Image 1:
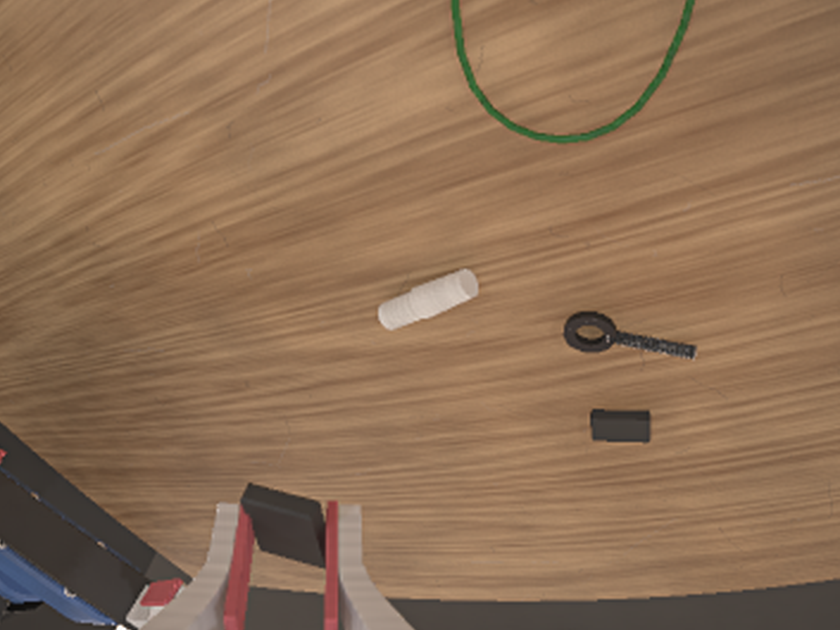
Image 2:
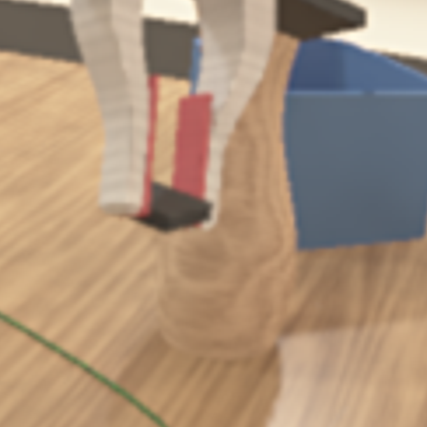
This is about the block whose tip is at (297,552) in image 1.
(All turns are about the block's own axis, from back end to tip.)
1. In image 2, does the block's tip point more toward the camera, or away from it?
toward
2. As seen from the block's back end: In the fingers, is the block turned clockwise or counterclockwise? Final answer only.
clockwise
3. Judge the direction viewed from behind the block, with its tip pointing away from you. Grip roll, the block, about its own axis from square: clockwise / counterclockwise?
clockwise
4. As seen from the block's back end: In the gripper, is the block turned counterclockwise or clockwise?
clockwise
